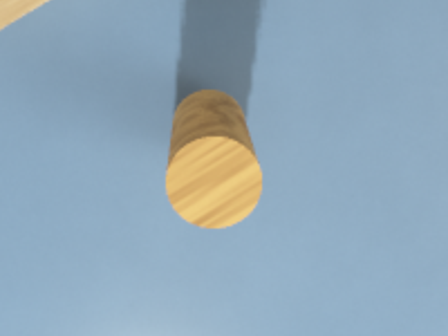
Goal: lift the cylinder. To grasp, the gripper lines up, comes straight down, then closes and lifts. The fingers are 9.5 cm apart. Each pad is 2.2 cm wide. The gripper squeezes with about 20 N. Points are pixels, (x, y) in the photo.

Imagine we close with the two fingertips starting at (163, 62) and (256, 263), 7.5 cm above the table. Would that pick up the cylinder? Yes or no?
Yes
